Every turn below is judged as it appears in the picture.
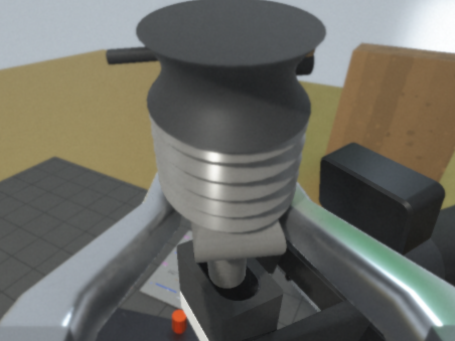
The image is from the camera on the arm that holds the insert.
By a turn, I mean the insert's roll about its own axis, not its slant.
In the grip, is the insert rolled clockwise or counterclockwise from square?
counterclockwise

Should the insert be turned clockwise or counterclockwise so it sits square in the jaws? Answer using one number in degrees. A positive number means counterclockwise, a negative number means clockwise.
-5
